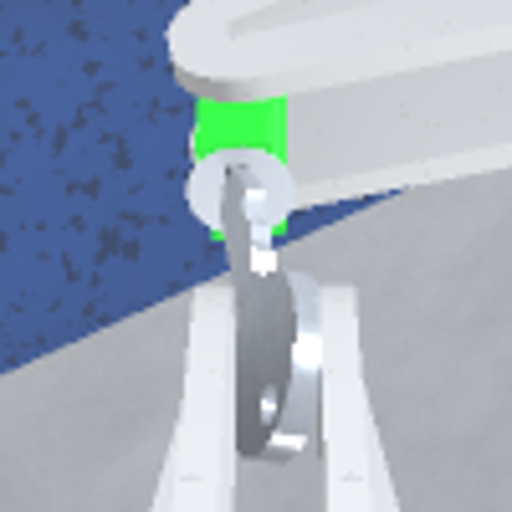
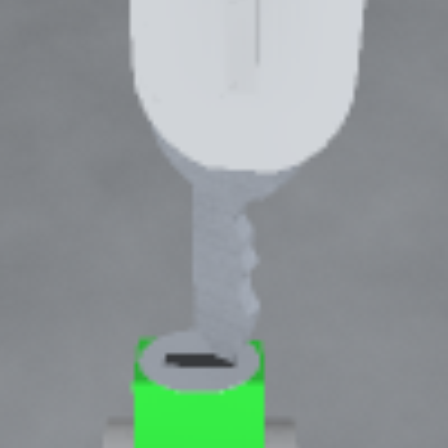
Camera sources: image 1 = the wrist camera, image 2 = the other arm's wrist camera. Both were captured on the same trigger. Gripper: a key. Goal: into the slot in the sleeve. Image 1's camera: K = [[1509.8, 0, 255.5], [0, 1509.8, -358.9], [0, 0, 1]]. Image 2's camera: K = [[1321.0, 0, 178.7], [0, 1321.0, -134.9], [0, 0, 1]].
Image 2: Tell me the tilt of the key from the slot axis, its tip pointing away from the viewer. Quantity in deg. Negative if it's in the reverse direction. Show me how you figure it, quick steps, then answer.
Tip at [229, 352]
20 mm back along its center line: [228, 197]
If it were straight, that would be at [228, 182]
The difference has a component of 12.2 px toward the viewer
At about 3.66 px/mm, that's 12.2 / 3.66 = 3.3 mm
Its back end leans asin(3.3 / 20) = 9° that way, so its tip points away from the viewer
Answer: +9
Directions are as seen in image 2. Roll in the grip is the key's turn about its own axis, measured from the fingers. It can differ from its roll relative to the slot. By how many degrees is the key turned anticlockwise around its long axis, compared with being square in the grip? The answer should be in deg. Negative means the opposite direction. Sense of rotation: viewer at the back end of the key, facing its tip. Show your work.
Across its tip, its midline runs from [220, 348] to [237, 355]
Square in the fingers, that would run from [219, 351] to [239, 353]
So it's rolled about 23° clockwise
Answer: -23
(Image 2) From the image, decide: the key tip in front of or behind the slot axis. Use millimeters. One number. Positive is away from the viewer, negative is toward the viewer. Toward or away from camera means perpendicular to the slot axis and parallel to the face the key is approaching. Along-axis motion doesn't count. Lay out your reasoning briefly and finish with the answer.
Image 2: tip at [229, 352], slot at [199, 360]
Image 1: tip at [237, 175], slot at [241, 191]
Let g be the gap along the axis, d the offset away from image 2's camera, and s the offset to the right in image 2
s ≈ 3.3 mm
In image 2 it looks 0.8 mm out along the axis: 0.87 g + 0.49 d - 0.01 s = 0.8
In image 1 it looks -0.6 mm across the axis (right is positive): -0.98 d - 0.2 s = -0.6
Solving: g = 1.0 mm, d = -0.1 mm
Answer: -0.1
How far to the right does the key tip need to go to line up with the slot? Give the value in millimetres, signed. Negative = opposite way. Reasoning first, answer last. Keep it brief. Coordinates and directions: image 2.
Tip at [229, 352], slot at [199, 360]
Gap along the axis ≈ 1.0 mm
Pushed straight in, it lands at [229, 360]
Its miss has a component of 29.5 px to the right
Scale that way ≈ 8.91 px/mm
Offset = 29.5 / 8.91 = 3.3 mm
Answer: -3.3
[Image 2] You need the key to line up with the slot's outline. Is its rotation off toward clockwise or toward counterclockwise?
It's off toward clockwise.
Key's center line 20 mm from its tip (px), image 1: [261, 294]
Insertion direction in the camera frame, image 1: [0.02, -0.35, 0.94]
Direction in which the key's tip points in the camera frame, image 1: [-0.15, -0.32, 0.93]
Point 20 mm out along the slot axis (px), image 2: [198, 190]
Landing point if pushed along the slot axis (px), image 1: [237, 170]
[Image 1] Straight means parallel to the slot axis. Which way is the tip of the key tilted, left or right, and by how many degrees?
Left, 9 degrees
